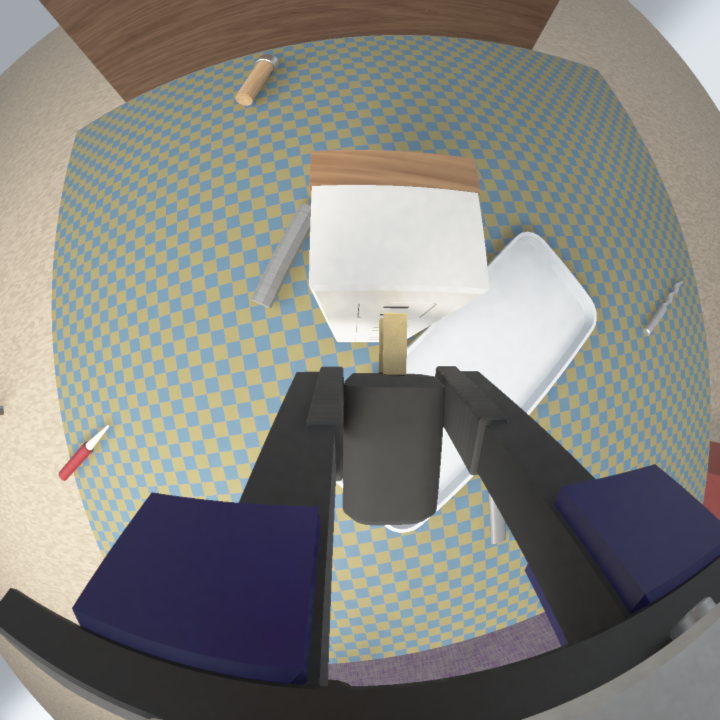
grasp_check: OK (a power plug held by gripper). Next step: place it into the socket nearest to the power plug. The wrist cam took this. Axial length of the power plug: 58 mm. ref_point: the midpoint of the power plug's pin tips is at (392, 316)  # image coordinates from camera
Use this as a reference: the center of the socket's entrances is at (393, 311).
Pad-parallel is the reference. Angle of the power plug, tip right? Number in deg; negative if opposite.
1
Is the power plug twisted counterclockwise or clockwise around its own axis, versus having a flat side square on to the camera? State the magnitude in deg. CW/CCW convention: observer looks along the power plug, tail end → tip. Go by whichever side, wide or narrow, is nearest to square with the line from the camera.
8 degrees clockwise
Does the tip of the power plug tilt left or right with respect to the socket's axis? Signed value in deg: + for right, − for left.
1
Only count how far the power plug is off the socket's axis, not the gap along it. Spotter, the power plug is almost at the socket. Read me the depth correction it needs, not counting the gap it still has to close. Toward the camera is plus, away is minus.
-6.4 mm
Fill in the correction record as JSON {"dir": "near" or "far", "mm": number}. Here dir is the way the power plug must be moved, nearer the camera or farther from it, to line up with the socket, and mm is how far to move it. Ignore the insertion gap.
{"dir": "far", "mm": 6.4}
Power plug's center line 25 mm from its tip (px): (390, 401)
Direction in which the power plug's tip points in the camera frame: [0.02, -1.00, -0.03]
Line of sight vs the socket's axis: 80 degrees
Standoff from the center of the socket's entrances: 2.6 mm
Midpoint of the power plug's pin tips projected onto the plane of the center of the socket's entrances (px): (391, 307)
